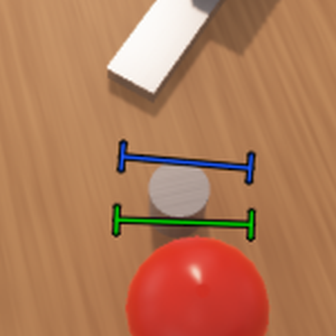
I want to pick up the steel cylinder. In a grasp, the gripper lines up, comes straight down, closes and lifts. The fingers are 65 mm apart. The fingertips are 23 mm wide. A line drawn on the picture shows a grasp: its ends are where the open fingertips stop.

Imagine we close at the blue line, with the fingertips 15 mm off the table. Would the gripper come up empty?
Yes
